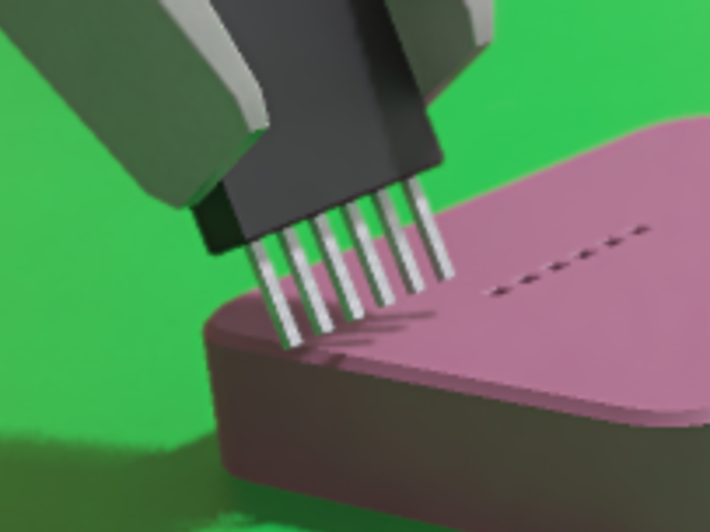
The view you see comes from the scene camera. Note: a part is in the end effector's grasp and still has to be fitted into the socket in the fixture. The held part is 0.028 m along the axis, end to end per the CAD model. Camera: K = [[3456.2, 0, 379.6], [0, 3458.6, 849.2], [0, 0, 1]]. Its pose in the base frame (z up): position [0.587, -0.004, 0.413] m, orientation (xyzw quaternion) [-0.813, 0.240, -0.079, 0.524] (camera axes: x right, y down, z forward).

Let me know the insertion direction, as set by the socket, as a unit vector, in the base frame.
[0.00, 0.00, -1.00]
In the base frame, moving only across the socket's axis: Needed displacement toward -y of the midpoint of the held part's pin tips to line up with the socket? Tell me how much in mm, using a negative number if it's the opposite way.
-4.9
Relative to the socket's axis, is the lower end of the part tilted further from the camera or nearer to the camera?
nearer
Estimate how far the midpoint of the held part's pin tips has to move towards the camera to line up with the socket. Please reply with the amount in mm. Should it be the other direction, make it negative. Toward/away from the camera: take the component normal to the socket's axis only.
-11.8
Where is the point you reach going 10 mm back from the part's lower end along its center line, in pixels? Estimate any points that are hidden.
(305, 145)
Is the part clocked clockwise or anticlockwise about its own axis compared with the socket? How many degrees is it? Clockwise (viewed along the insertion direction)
1° anticlockwise
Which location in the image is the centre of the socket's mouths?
(569, 259)
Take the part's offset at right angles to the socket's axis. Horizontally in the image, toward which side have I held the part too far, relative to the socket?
The left.
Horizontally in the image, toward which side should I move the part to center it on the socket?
The right.
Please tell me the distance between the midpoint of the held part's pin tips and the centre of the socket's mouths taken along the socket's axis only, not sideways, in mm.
1.9
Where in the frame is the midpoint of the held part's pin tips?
(371, 312)
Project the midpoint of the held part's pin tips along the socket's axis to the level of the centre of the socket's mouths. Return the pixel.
(375, 344)
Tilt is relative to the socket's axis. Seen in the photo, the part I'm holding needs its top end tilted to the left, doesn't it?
No
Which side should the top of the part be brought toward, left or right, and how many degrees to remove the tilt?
Right, 15°
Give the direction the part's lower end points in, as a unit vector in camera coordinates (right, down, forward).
[0.37, 0.91, 0.17]
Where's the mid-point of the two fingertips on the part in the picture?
(338, 124)
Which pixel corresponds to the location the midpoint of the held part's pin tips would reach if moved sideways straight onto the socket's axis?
(565, 228)
